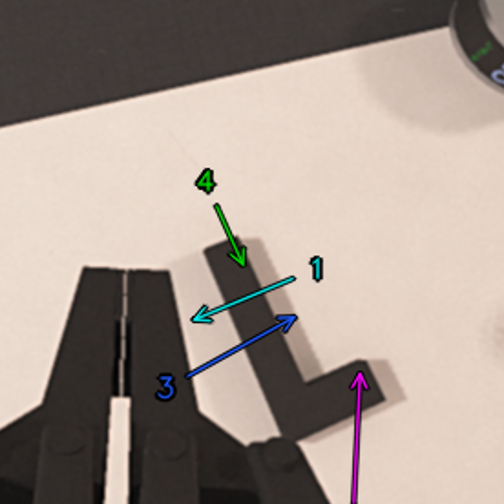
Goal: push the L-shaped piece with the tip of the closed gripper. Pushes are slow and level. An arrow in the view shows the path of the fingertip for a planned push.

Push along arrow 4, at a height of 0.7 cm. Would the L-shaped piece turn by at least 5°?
No.
